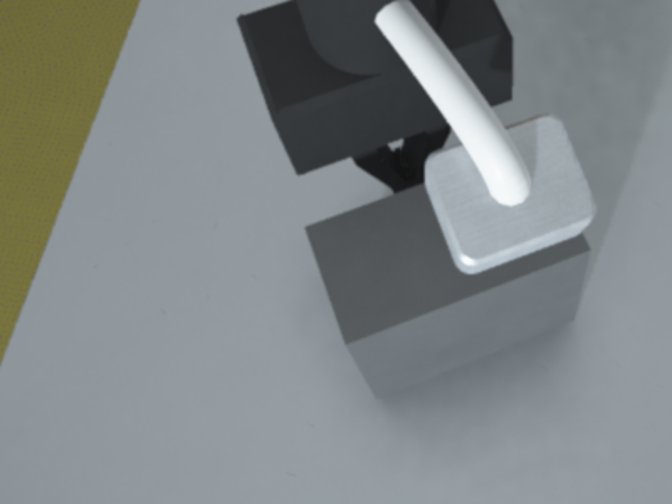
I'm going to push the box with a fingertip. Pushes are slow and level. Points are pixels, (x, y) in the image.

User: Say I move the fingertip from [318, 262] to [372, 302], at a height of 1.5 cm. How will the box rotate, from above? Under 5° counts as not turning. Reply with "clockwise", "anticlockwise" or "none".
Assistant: anticlockwise
